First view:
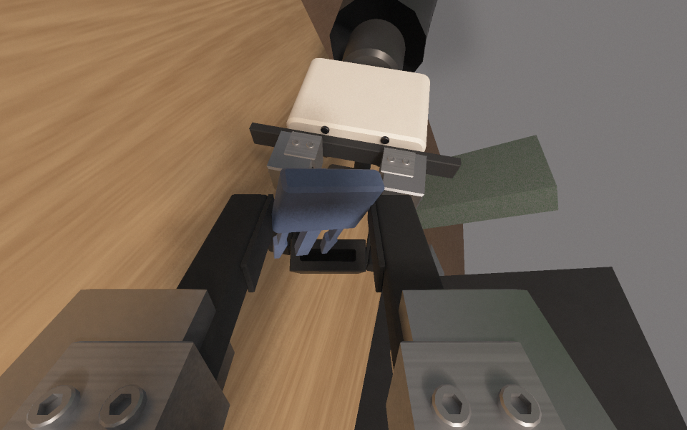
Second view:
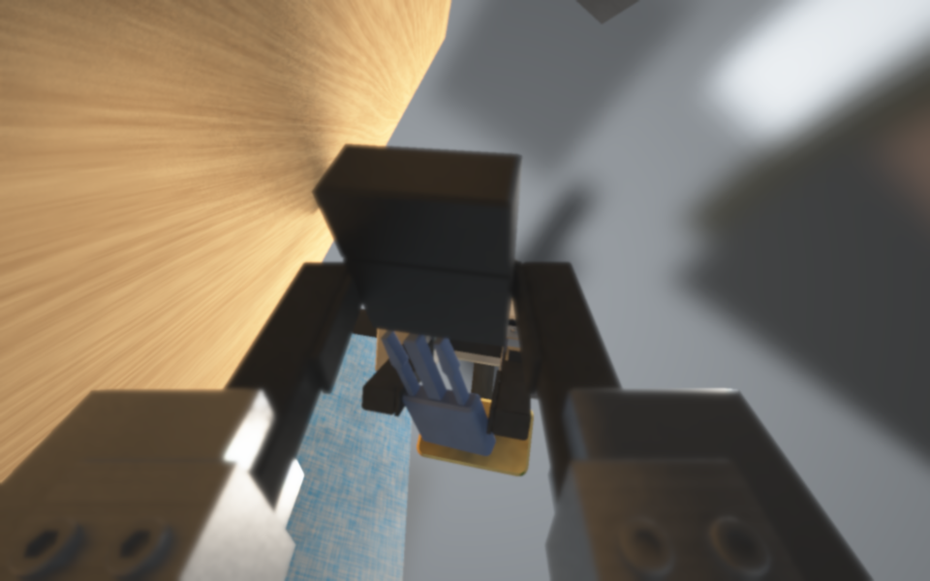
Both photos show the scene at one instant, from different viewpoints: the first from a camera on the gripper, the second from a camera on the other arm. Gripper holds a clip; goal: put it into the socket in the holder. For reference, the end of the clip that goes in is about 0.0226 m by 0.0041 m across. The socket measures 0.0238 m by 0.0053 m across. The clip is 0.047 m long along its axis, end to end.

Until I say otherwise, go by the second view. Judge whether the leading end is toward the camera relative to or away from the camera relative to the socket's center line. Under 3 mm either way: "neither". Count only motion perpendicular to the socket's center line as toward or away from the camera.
Away
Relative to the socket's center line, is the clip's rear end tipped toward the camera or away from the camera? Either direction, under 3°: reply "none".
Toward
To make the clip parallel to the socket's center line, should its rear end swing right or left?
Left
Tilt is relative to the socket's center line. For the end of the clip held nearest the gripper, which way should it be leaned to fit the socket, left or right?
left
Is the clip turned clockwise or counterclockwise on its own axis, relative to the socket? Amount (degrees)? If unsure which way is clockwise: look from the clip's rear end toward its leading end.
10° counterclockwise
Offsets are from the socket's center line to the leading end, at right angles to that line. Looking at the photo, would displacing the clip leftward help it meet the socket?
No
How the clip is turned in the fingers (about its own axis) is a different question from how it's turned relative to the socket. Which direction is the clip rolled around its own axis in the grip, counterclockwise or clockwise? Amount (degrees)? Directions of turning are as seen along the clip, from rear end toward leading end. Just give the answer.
13° counterclockwise
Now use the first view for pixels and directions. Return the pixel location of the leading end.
(300,250)
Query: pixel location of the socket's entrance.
(328,255)
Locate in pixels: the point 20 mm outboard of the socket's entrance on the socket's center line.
(327,250)
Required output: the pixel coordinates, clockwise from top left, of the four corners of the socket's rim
(300,248), (356,249), (356,261), (299,261)
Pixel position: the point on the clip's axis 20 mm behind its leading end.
(312,227)
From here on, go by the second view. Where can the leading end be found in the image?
(412,336)
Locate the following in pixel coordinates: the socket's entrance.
(444,314)
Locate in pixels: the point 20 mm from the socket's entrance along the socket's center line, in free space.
(450,353)
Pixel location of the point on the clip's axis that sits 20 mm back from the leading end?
(434,386)
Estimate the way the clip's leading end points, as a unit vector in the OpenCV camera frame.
[-0.26, -0.82, -0.51]
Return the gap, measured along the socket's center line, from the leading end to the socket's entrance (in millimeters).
12.5
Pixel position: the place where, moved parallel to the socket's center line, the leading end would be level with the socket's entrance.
(404,310)
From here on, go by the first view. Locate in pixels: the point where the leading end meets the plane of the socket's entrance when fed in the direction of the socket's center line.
(303,253)
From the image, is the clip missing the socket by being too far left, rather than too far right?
Yes
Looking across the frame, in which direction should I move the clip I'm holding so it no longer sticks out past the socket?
To the right.
